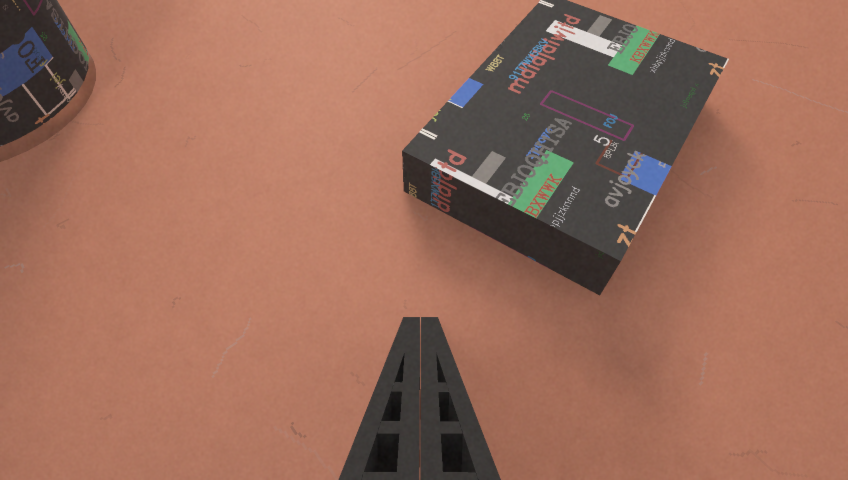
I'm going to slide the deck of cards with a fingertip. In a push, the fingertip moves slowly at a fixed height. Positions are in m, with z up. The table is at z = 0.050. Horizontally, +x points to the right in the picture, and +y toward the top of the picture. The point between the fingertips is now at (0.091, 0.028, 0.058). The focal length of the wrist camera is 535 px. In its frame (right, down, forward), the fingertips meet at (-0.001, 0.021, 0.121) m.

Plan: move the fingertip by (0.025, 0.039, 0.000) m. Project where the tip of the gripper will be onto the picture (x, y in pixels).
(516, 197)

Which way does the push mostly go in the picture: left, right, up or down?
up

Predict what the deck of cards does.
It slides along with almost no turn.
